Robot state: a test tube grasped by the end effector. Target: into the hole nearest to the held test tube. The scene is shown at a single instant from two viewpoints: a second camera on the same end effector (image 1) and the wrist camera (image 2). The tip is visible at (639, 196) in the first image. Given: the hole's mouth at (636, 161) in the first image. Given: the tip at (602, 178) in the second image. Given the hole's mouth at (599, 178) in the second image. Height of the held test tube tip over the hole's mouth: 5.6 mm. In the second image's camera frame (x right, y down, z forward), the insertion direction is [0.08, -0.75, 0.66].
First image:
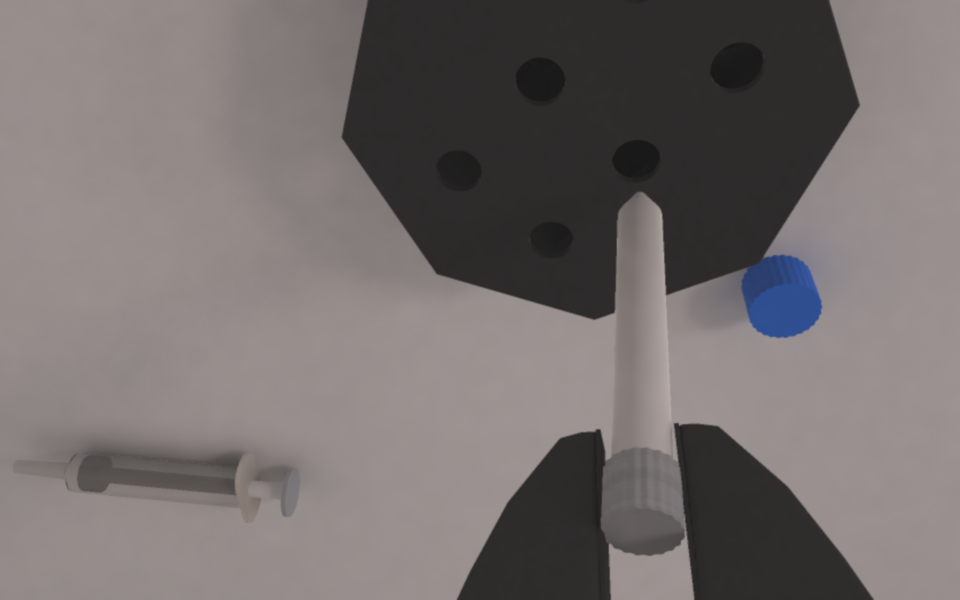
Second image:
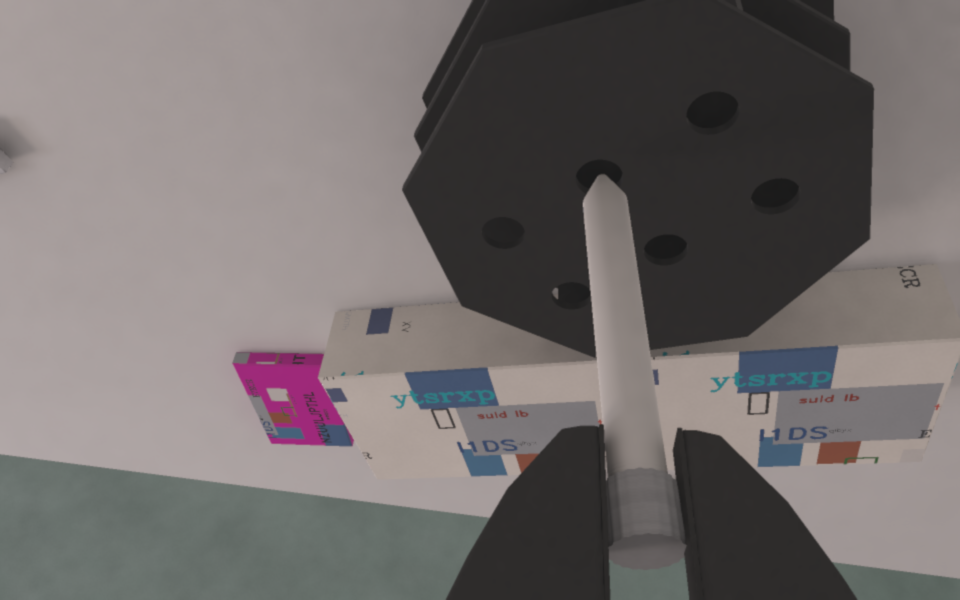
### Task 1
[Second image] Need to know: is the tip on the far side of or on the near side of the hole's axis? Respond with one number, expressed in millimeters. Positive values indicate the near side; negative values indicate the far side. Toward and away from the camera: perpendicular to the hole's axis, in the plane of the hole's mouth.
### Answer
+5

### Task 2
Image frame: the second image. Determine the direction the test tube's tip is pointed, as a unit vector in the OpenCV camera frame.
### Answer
[0.04, -0.73, 0.68]

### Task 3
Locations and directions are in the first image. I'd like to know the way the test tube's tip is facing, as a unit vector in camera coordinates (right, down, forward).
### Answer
[0.15, -0.64, 0.75]

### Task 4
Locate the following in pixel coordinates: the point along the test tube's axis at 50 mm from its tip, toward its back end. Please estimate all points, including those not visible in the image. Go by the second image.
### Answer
(627, 386)

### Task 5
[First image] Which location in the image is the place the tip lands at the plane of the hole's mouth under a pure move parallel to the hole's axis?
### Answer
(638, 181)

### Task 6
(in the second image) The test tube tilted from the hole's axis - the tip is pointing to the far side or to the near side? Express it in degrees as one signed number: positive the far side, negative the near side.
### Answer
+1

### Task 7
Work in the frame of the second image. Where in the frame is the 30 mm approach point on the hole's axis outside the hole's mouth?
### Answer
(602, 287)

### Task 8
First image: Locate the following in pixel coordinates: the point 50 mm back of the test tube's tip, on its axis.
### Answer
(641, 380)

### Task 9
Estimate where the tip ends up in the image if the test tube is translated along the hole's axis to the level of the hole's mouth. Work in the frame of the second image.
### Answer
(601, 160)

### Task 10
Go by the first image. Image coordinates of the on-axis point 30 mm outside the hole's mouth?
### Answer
(645, 248)

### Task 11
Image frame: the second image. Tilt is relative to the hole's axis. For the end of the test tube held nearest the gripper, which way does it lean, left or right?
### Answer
right

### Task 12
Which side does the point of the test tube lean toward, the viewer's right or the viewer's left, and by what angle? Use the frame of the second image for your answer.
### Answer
The viewer's left, 3°
